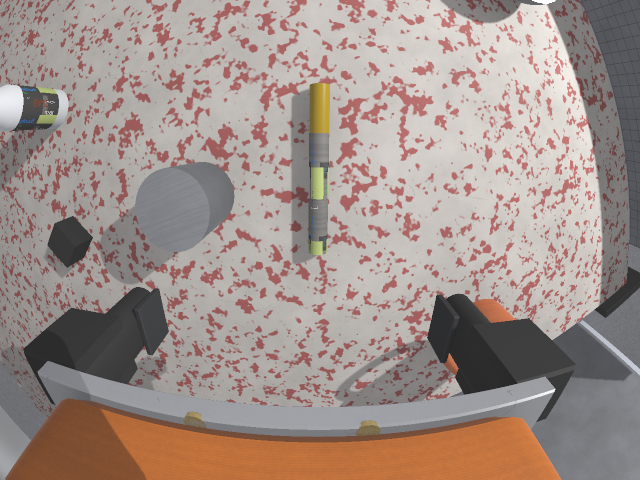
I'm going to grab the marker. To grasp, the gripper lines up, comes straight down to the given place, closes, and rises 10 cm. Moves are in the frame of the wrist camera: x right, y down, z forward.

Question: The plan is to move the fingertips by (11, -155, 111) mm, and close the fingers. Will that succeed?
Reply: Yes

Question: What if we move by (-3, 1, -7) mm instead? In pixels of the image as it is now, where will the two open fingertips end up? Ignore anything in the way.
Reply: (148, 317) and (429, 325)

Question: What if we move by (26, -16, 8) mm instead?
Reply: (230, 270) and (481, 271)

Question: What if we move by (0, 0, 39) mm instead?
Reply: (200, 294) and (404, 298)
